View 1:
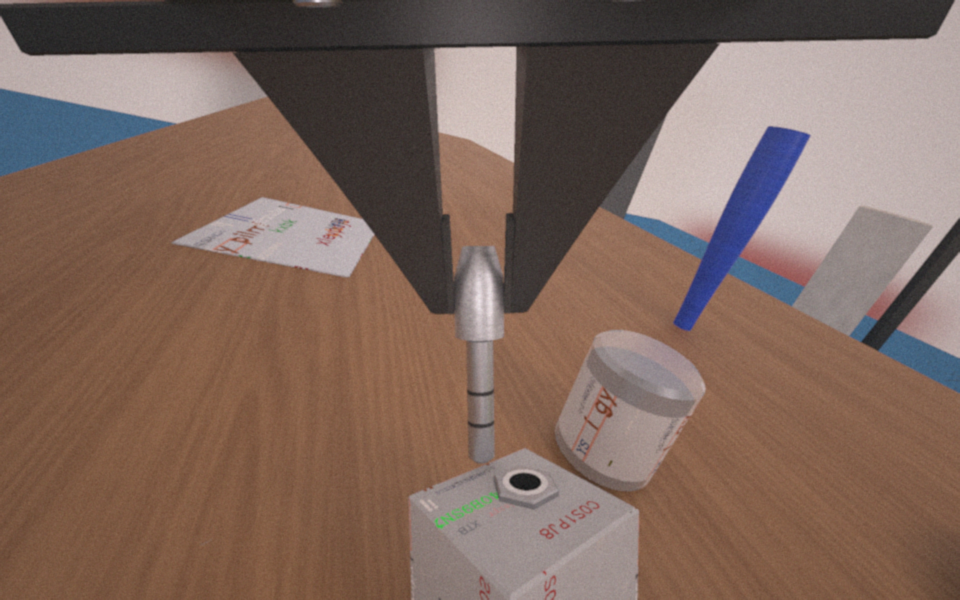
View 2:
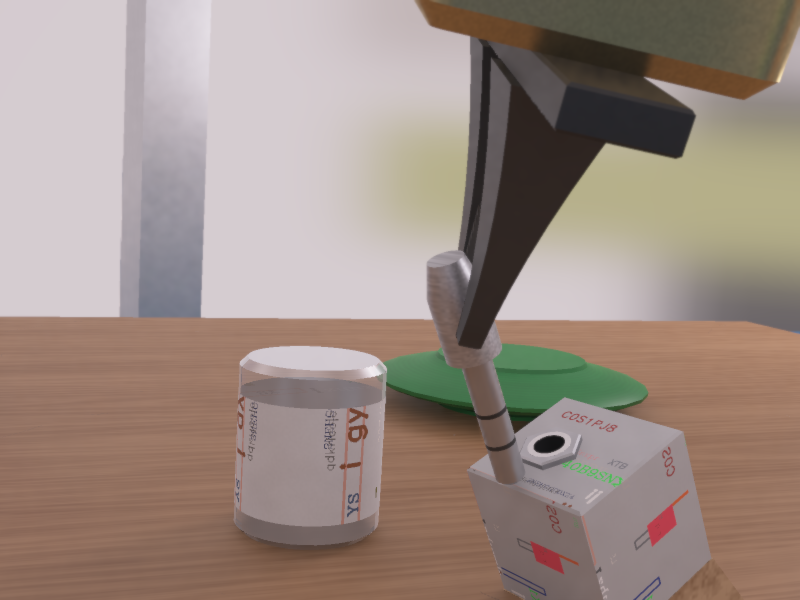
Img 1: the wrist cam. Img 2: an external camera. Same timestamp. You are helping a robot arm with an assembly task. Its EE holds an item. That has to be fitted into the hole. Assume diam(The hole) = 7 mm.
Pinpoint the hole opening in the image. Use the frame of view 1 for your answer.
(525, 481)
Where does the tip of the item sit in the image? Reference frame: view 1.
(481, 458)
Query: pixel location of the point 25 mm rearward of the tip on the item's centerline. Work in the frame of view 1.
(479, 356)
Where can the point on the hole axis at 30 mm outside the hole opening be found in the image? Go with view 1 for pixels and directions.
(524, 344)
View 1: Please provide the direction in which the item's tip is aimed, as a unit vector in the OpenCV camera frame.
[0.02, 1.00, 0.09]
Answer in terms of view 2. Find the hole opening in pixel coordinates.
(549, 444)
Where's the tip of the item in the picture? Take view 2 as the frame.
(511, 478)
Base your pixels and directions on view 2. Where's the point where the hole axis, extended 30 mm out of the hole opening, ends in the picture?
(514, 322)
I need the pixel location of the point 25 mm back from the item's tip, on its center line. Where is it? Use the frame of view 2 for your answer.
(480, 375)
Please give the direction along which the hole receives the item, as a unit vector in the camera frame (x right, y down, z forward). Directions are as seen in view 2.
[0.29, 0.89, 0.36]
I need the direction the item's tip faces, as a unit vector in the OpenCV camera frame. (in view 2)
[0.29, 0.89, 0.36]
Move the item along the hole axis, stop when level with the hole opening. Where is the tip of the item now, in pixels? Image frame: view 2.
(511, 479)
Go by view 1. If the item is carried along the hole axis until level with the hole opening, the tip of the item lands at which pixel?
(481, 459)
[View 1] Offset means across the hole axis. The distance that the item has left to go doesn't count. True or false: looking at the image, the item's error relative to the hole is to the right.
False
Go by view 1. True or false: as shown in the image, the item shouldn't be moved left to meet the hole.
True
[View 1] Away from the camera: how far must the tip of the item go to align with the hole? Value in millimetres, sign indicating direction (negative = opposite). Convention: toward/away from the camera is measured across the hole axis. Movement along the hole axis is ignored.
-9
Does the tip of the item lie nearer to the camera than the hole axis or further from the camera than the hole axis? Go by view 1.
Further
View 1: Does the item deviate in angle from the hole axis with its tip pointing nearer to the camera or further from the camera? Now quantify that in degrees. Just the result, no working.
0°
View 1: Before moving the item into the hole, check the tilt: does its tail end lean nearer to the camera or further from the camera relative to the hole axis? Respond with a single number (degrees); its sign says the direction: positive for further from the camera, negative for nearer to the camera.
0
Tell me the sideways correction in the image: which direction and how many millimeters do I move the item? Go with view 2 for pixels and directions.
Right, 10 mm
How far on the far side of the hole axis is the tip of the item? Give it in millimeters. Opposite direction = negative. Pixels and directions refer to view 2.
-9
